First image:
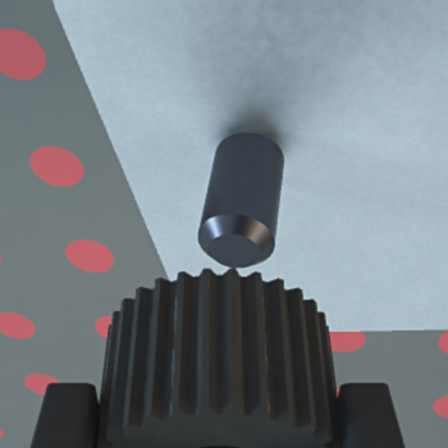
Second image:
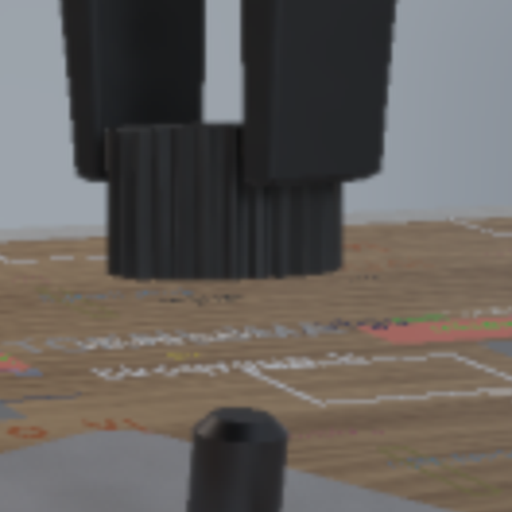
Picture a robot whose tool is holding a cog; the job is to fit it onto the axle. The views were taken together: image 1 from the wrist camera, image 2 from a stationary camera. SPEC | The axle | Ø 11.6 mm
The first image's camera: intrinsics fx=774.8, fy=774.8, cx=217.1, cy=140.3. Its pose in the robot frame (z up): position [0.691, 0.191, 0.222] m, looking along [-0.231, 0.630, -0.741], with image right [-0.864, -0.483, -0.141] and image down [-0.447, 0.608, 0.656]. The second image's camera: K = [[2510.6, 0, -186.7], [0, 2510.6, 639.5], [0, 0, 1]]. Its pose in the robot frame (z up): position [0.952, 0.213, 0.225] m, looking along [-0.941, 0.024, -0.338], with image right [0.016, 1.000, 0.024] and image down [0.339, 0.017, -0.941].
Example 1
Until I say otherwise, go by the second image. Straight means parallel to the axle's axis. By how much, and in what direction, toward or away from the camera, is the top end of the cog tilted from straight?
7° away from the camera
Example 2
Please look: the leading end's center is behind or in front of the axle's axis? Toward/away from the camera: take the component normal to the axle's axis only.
in front
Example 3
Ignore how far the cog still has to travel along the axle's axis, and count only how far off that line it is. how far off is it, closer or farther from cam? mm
closer, 2.7 mm
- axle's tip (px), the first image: (234, 251)
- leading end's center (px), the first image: (218, 337)
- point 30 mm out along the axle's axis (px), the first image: (202, 445)
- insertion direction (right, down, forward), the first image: [0.14, -0.66, 0.74]
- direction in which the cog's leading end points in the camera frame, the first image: [0.00, -0.67, 0.74]
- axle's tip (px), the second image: (242, 414)
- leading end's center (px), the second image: (224, 271)
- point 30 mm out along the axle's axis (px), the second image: (262, 167)
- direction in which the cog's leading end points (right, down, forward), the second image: [0.04, 0.98, 0.22]
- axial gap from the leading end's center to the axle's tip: 17.9 mm
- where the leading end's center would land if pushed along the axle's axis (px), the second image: (212, 418)
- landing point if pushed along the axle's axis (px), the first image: (236, 231)
